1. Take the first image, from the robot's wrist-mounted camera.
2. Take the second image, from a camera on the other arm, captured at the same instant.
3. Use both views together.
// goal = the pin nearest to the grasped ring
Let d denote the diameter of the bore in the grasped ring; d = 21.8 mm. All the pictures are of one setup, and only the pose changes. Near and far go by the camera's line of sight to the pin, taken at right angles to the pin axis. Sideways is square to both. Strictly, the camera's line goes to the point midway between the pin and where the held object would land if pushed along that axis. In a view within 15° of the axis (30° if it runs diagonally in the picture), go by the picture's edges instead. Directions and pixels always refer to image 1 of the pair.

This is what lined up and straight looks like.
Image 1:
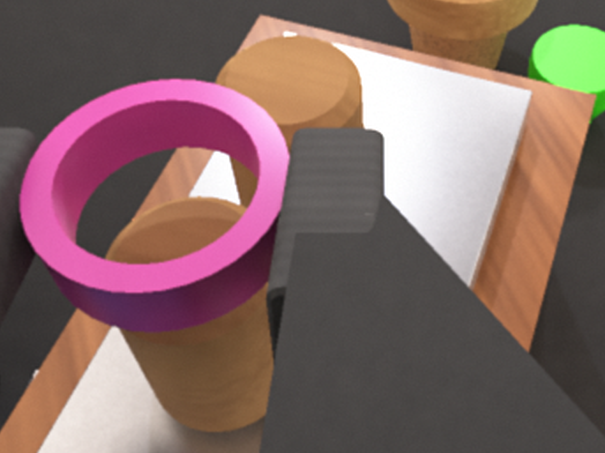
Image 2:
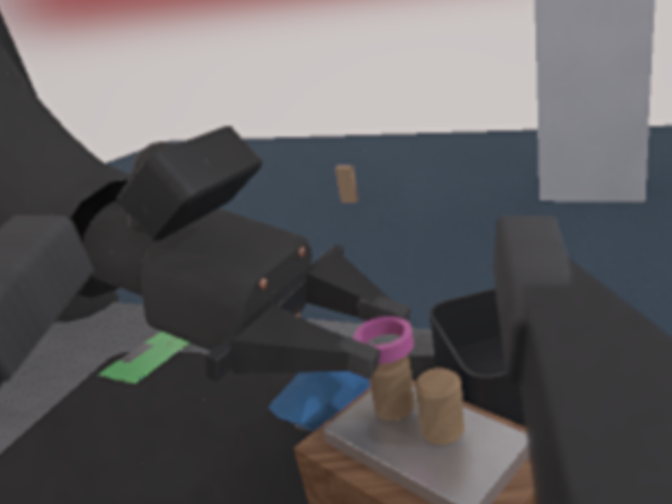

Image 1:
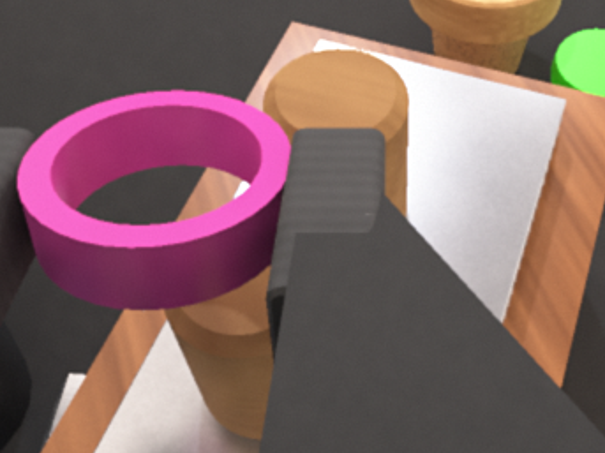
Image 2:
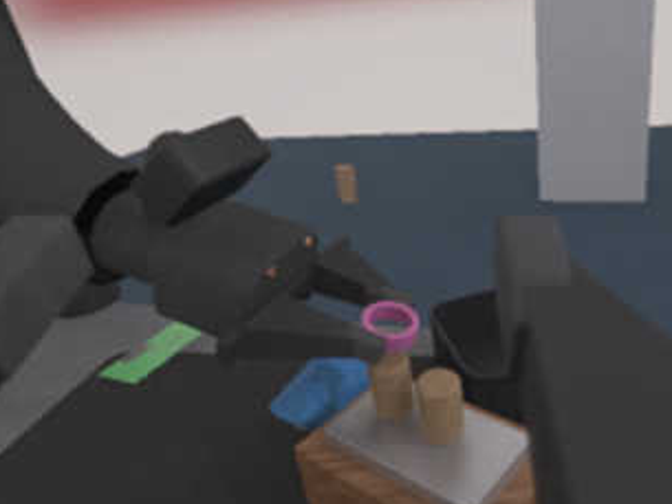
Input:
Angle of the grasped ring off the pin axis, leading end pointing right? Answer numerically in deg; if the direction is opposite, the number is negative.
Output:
-8.3
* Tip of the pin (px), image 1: (244, 271)
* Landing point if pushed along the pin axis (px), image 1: (187, 274)

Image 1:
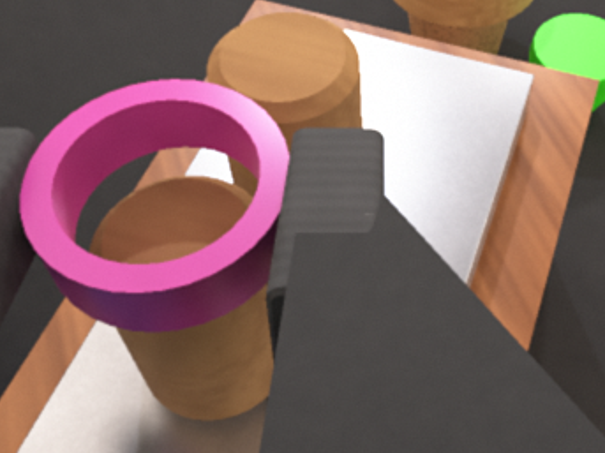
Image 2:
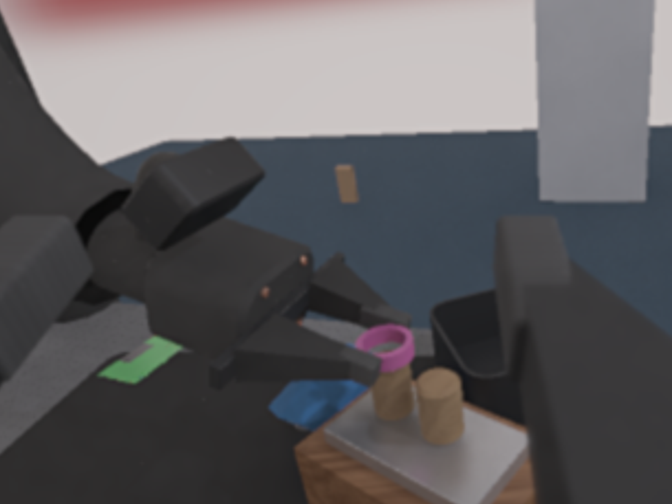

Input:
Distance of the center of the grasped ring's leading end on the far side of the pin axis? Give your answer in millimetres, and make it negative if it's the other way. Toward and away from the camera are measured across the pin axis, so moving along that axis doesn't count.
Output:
+0.1

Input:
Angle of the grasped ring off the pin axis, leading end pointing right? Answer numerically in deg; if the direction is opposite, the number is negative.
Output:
-0.2
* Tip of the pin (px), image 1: (176, 237)
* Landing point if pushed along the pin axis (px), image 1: (178, 236)

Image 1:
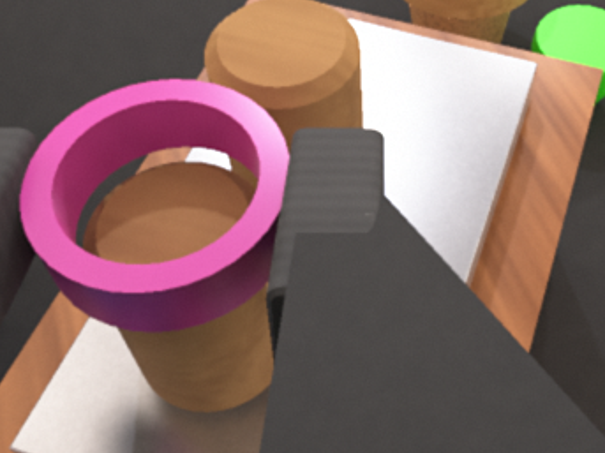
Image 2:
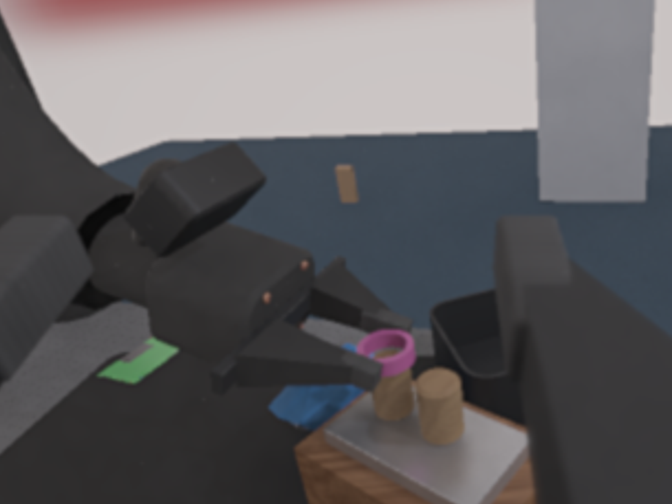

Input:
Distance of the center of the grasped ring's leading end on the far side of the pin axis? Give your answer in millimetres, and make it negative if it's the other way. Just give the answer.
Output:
+0.1

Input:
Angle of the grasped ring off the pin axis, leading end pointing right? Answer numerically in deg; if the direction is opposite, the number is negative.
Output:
0.0
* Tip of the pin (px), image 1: (173, 223)
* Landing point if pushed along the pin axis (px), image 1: (173, 222)

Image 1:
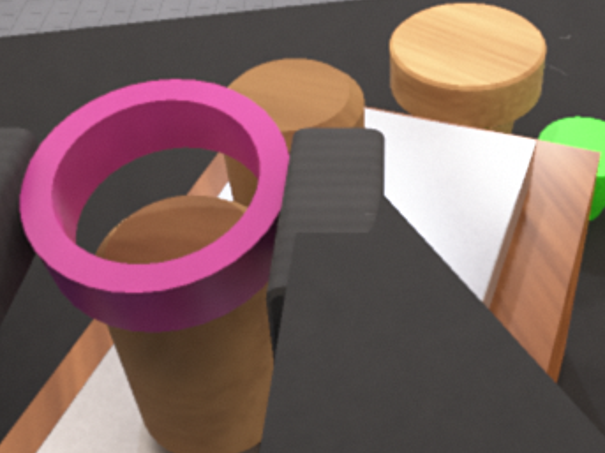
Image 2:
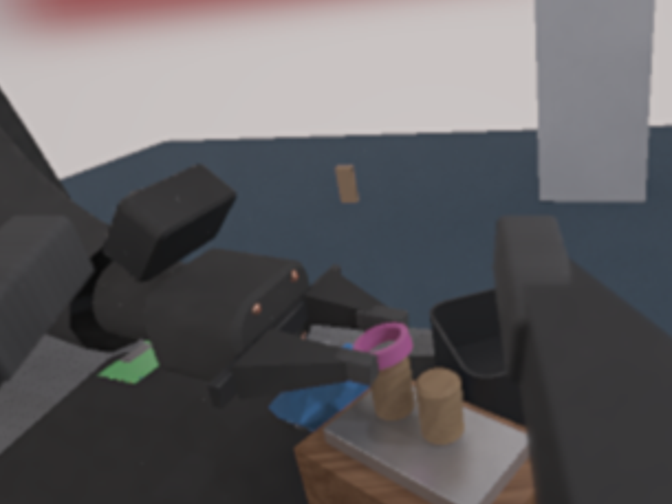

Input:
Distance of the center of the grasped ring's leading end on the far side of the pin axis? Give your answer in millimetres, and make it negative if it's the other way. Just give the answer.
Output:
-0.1

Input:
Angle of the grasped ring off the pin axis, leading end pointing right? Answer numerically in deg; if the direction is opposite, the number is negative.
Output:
+3.0
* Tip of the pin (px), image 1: (180, 245)
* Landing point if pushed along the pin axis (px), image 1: (179, 246)

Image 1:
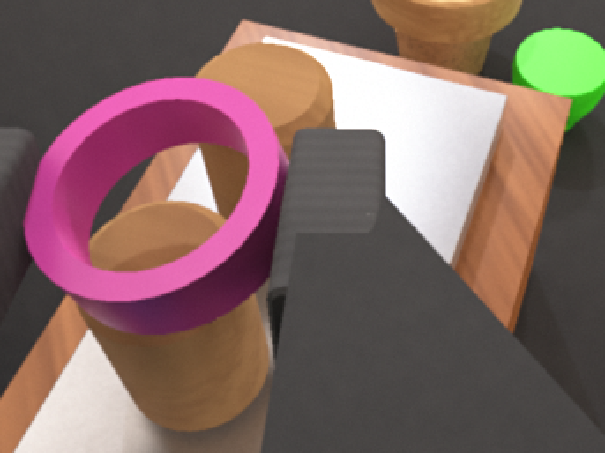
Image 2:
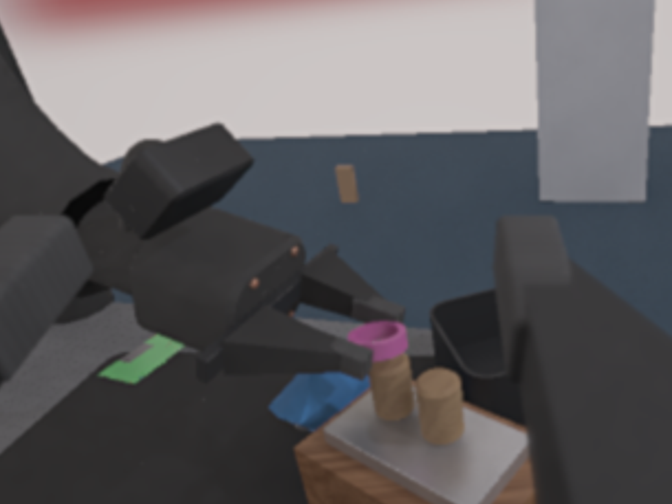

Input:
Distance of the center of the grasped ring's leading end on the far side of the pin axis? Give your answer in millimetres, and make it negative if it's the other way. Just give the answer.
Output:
-2.8

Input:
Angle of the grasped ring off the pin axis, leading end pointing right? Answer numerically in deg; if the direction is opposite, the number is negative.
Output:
+10.3
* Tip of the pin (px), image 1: (156, 261)
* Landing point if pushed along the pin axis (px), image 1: (195, 266)
